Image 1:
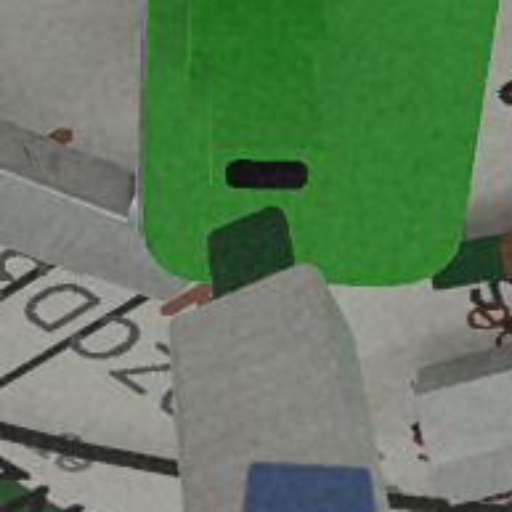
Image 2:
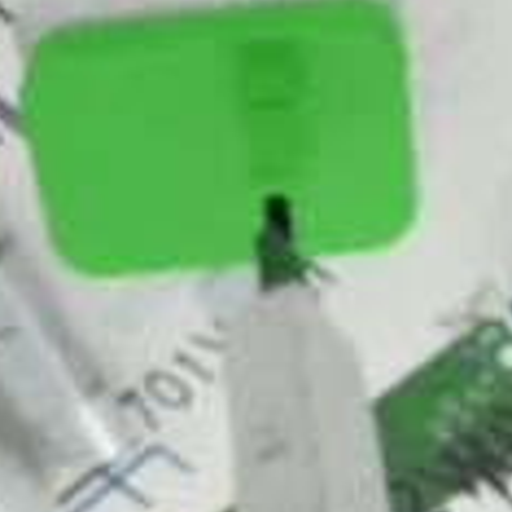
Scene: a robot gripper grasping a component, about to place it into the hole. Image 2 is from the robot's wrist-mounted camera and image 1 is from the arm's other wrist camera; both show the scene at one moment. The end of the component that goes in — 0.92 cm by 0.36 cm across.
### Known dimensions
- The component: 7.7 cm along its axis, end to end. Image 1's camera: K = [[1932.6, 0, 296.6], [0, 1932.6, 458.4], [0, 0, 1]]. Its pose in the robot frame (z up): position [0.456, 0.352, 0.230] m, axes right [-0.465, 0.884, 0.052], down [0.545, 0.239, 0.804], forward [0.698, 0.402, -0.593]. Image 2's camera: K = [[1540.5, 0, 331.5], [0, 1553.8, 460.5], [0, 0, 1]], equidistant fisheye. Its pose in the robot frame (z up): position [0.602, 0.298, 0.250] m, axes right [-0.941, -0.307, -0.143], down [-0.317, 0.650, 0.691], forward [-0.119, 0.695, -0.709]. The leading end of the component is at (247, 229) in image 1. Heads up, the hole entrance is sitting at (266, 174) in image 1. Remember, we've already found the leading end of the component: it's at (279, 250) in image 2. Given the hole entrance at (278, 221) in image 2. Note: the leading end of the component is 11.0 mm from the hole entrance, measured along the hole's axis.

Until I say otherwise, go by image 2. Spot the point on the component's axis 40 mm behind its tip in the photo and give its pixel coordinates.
(307, 455)
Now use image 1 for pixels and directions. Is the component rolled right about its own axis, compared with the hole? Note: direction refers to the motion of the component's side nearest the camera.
No
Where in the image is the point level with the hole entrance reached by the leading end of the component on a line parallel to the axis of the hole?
(242, 172)
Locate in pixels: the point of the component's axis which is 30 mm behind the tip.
(270, 395)
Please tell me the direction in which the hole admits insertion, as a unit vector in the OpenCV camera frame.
[-0.07, -0.68, 0.73]
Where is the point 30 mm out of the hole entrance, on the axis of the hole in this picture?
(282, 341)
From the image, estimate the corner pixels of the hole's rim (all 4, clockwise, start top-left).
(225, 159), (309, 161), (307, 190), (224, 188)
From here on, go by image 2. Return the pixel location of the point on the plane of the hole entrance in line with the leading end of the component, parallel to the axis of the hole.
(278, 204)
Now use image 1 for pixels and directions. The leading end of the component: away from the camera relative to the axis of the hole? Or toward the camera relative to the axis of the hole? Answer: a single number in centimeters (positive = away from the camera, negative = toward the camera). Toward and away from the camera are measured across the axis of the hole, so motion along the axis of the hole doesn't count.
-0.06
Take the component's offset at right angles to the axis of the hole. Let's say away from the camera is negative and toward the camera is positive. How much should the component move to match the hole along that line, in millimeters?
-0.6 mm
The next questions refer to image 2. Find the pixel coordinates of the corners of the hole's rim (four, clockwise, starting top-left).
(260, 194), (289, 192), (295, 247), (268, 249)
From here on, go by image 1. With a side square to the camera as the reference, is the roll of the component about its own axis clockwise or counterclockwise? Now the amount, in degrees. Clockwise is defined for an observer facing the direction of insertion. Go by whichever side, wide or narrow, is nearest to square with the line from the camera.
Counterclockwise, 18°
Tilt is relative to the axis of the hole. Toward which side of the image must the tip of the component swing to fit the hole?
Right
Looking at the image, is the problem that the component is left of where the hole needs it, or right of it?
It's left of it.
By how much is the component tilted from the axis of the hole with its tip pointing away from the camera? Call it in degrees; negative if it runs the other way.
3
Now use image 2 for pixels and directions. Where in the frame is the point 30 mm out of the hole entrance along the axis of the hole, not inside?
(282, 354)
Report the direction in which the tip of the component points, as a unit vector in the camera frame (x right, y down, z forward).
[-0.11, -0.70, 0.71]
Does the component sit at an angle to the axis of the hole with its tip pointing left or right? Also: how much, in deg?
Left, 4°
